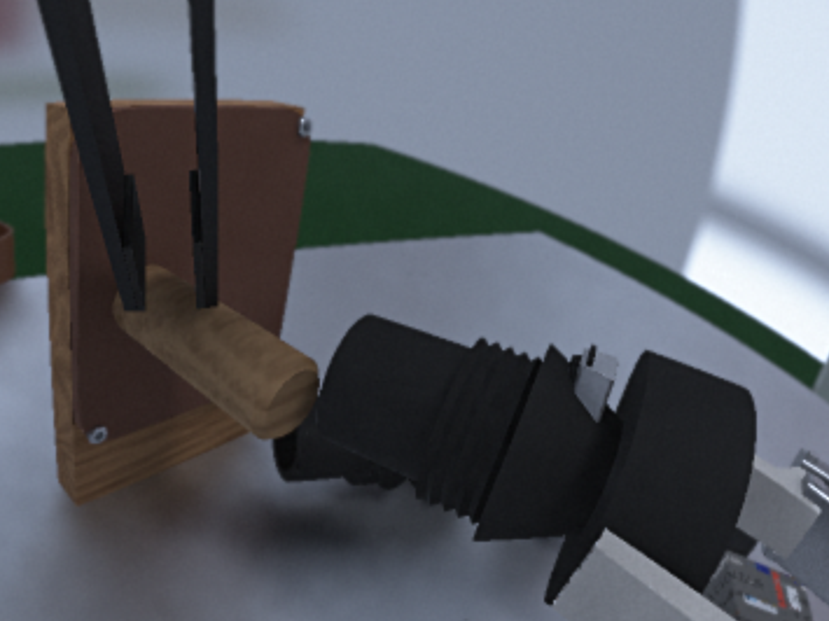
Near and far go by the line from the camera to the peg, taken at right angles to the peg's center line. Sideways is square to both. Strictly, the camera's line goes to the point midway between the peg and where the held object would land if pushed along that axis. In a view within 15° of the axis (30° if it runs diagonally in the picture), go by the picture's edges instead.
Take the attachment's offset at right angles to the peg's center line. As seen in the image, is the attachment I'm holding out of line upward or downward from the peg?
upward

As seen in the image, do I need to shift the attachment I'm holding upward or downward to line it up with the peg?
downward

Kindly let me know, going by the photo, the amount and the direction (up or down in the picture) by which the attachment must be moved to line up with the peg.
Down, 11.5 mm

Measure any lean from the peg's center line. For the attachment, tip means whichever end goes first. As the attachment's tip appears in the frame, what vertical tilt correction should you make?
Tip tilted up

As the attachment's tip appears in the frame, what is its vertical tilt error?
Tip tilted down

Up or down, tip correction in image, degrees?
Up 10°

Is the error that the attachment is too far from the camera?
Yes

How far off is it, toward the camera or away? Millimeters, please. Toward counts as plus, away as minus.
-8.2 mm

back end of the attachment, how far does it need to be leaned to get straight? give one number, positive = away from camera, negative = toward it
-5°

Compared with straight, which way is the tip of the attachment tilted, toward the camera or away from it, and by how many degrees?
Toward the camera, 5°
